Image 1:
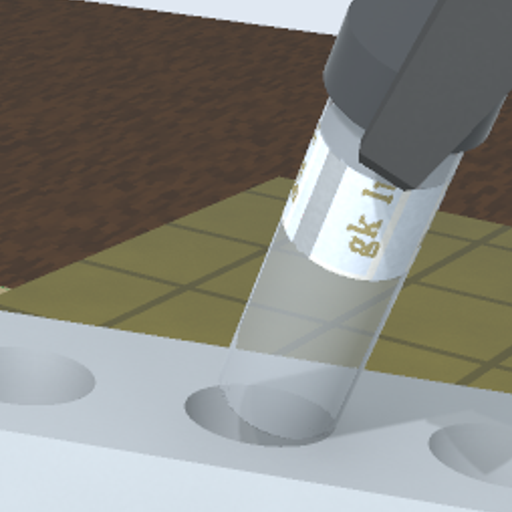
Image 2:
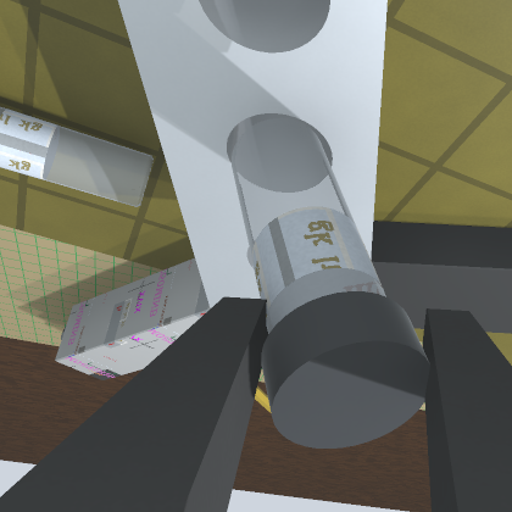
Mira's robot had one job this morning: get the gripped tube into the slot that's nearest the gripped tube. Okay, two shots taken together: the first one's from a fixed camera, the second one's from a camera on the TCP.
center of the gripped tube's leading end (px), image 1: (279, 397)
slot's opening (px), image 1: (259, 414)
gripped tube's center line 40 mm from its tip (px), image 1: (364, 198)
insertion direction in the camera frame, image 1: [-0.11, 0.91, 0.40]
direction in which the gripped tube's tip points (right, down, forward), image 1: [-0.25, 0.70, 0.66]
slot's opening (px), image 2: (279, 155)
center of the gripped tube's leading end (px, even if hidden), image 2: (277, 157)
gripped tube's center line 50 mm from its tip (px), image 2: (327, 315)
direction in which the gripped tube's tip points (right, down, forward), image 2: [-0.27, -0.66, 0.70]
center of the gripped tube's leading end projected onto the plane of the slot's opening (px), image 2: (279, 147)
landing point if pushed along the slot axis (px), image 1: (275, 417)
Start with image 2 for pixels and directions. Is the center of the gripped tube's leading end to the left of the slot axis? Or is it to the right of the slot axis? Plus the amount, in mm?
left, 0.4 mm
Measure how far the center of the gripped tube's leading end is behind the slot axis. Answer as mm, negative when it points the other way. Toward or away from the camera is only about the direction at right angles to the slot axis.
-2.5
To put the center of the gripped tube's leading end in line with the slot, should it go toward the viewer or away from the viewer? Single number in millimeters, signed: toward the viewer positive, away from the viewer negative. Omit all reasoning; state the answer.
-2.5
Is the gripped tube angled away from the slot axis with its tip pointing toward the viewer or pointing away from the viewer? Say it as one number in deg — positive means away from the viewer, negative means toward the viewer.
15
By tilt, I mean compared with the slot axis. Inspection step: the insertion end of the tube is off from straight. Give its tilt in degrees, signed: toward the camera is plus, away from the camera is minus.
-15°
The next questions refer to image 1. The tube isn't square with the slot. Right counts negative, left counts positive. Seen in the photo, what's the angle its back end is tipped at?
-11°
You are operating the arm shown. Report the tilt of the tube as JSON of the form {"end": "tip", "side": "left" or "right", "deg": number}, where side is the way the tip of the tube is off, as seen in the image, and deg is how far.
{"end": "tip", "side": "left", "deg": 11}
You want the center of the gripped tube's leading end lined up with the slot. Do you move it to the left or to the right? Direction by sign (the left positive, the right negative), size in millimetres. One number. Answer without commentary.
2.5
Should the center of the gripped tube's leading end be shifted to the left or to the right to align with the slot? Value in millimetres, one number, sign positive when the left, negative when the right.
2.5
